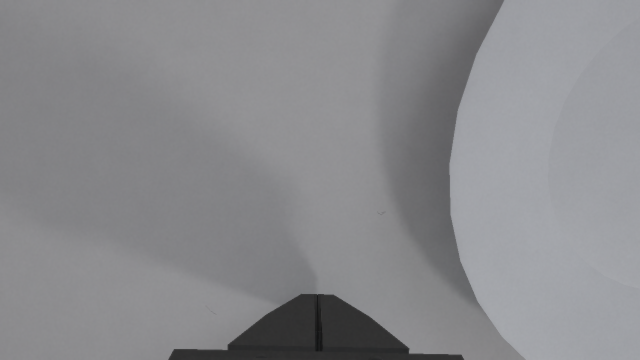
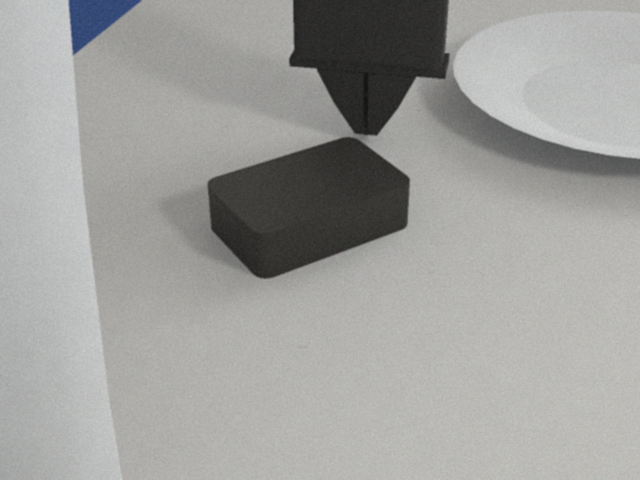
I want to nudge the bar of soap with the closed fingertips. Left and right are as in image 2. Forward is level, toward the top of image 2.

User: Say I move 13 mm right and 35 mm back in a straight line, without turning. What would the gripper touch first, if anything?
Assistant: Nothing
